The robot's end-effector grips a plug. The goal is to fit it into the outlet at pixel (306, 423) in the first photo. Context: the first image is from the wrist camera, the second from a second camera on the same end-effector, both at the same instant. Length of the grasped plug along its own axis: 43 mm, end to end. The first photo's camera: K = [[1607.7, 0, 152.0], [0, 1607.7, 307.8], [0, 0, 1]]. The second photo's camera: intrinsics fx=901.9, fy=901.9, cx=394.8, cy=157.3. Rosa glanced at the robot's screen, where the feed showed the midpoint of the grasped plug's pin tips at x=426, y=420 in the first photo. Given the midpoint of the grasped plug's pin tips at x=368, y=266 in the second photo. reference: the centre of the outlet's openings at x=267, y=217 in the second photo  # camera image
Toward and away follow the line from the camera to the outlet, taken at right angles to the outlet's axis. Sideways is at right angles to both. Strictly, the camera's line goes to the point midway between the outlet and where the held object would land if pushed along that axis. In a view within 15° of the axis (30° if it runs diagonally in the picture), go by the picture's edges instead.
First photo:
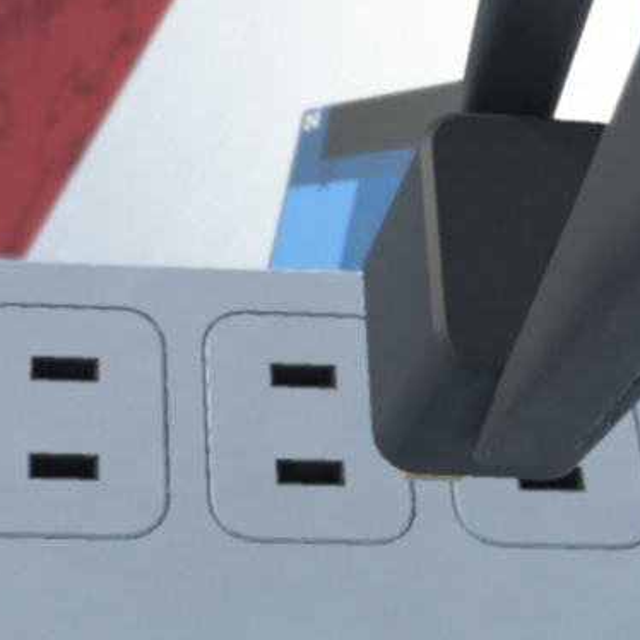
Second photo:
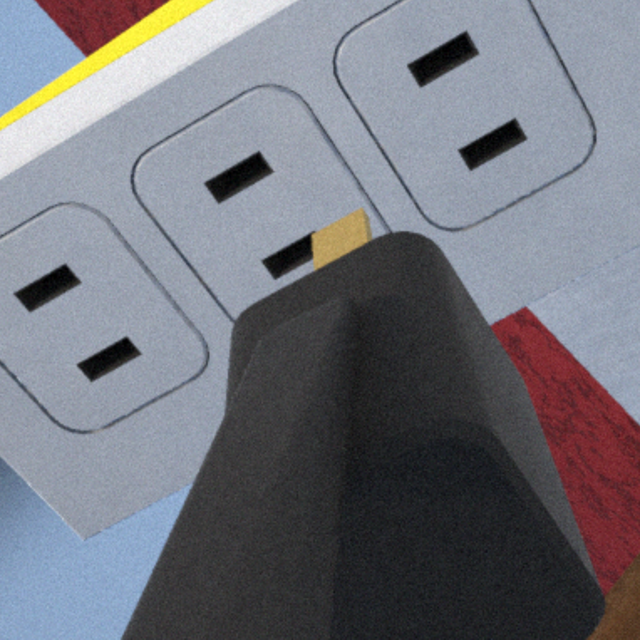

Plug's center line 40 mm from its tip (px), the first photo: x=539, y=252
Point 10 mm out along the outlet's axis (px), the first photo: x=322, y=384
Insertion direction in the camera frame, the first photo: [-0.09, 0.50, 0.86]
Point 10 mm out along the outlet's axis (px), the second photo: x=262, y=255
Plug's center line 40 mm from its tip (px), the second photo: x=416, y=563
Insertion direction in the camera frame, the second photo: [-0.07, -0.37, 0.93]
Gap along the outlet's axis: 14 mm
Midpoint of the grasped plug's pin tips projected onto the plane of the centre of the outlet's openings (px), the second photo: x=363, y=213
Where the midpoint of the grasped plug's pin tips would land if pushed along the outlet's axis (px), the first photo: x=398, y=471

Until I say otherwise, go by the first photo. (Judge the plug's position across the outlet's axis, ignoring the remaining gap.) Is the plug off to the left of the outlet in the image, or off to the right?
It's off to the right.

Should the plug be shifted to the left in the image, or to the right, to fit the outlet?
It should be shifted to the left.

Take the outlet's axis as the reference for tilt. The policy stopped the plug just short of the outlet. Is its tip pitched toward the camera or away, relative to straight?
Its tip is pitched away from the camera.

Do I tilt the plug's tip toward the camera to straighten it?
Yes.

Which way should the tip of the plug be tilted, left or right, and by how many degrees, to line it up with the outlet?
Right, 2 degrees

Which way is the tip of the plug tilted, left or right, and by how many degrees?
Left, 2 degrees

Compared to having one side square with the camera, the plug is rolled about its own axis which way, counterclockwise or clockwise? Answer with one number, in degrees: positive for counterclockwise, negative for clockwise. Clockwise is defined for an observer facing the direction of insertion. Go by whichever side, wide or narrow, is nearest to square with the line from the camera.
+35

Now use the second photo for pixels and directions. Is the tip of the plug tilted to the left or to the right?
The tip is tilted to the left.

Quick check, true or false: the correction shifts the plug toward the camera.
False
